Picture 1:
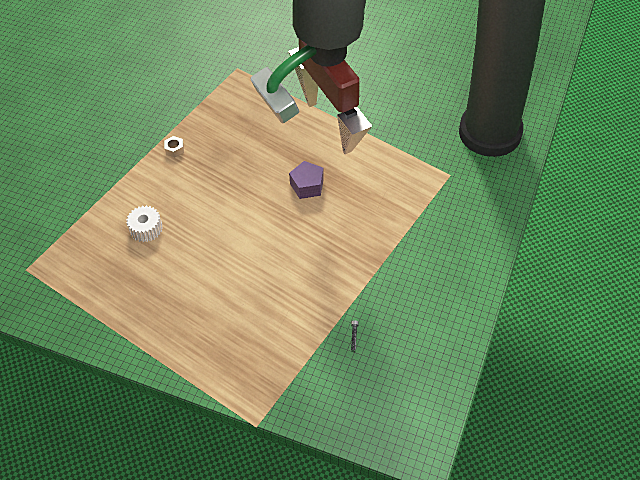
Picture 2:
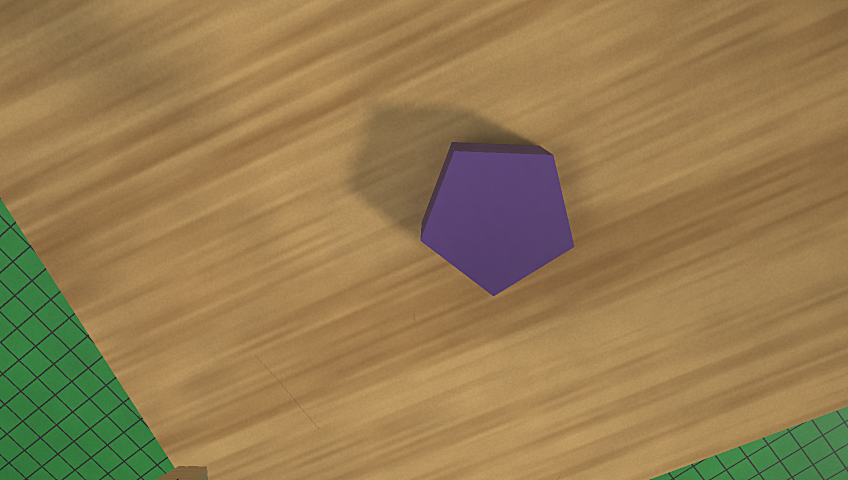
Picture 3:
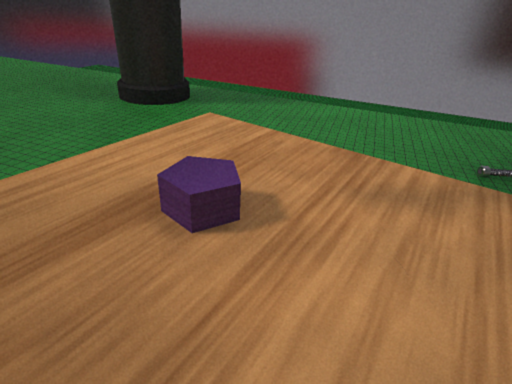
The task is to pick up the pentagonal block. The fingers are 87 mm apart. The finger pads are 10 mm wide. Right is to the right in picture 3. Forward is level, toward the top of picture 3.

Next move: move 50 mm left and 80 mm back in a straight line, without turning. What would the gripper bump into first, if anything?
Nothing
